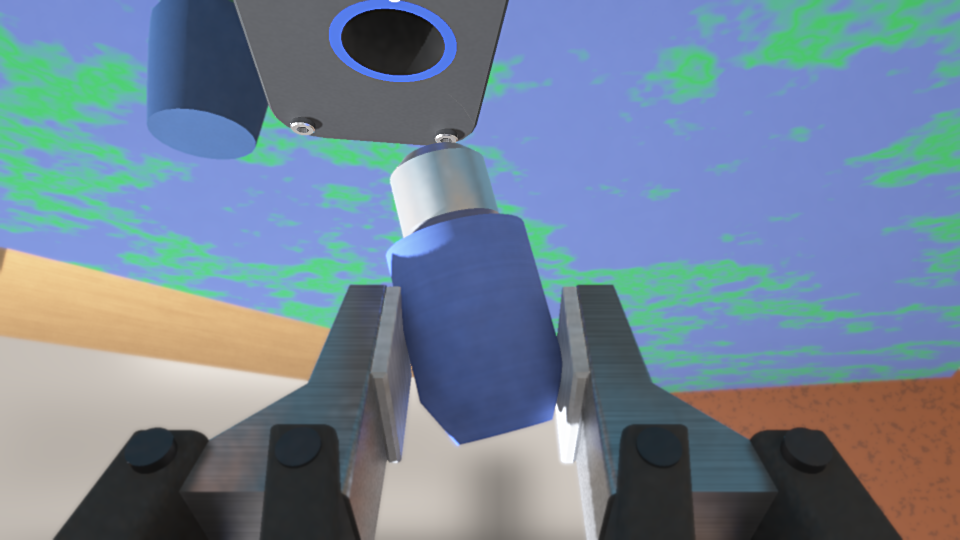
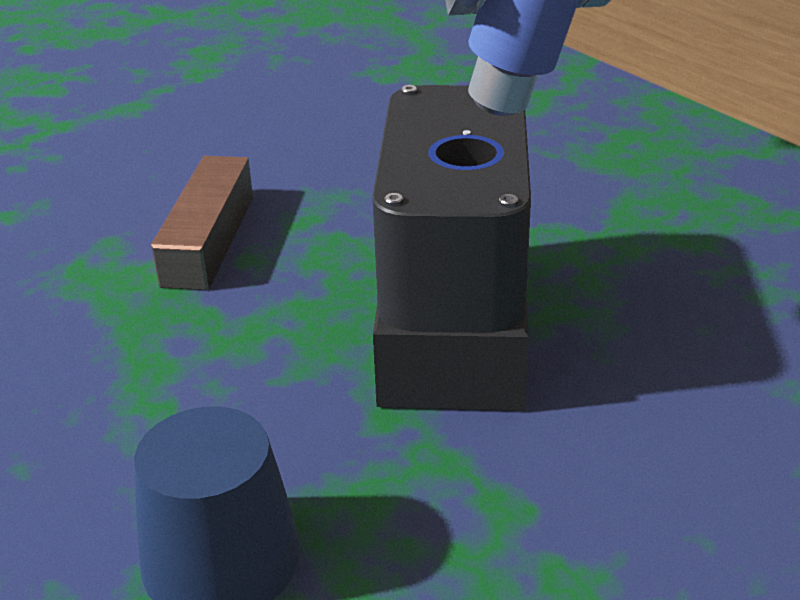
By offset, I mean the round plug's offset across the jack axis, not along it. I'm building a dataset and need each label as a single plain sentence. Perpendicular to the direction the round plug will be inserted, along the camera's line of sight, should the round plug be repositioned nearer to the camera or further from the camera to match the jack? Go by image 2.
It should be repositioned further from the camera.
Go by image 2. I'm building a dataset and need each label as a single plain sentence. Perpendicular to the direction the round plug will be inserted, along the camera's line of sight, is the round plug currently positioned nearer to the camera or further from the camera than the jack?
It is positioned nearer to the camera.
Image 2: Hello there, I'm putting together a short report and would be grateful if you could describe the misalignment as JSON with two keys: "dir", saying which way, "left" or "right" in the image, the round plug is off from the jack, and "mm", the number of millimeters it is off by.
{"dir": "right", "mm": 7.1}
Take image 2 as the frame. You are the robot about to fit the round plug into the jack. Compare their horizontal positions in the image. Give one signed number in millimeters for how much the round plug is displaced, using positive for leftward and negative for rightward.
-7.1 mm
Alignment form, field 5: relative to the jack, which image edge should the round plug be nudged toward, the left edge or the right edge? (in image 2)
Left edge
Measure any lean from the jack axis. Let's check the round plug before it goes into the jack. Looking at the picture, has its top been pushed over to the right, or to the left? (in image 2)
Right
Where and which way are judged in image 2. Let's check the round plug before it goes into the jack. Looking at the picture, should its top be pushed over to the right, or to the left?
Left
